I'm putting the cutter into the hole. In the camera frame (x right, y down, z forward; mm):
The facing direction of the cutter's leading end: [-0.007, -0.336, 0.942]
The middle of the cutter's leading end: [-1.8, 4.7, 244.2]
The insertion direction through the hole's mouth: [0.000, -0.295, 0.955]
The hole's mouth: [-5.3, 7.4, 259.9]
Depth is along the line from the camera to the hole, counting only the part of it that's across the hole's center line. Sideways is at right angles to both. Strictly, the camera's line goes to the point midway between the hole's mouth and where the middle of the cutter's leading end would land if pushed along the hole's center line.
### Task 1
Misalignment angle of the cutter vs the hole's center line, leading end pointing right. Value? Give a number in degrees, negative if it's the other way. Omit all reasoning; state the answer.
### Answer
-1
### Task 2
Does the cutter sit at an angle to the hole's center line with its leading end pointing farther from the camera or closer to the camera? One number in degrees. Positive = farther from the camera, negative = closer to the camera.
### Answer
-2
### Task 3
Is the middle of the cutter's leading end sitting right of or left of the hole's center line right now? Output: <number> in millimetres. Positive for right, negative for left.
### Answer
3.2
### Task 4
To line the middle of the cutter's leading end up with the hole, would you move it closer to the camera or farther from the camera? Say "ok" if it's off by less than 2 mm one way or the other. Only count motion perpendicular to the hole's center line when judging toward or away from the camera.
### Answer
farther
